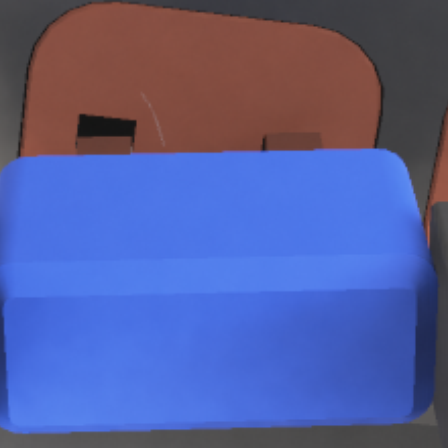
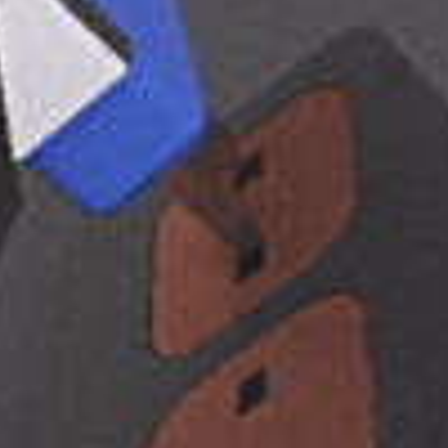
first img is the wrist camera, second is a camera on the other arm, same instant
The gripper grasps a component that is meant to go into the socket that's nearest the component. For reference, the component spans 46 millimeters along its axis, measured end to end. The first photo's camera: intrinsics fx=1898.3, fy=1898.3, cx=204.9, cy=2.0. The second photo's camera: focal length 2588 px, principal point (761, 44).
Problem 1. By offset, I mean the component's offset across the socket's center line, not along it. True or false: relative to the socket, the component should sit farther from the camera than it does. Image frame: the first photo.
True
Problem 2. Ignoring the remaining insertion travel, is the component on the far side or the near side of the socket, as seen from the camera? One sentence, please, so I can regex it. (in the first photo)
It is on the near side.
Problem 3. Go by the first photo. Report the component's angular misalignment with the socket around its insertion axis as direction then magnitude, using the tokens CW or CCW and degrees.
CCW 8
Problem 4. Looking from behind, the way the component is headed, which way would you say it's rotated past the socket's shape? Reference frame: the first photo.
Counterclockwise.
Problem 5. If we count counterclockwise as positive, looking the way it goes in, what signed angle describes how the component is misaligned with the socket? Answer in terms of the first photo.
8°
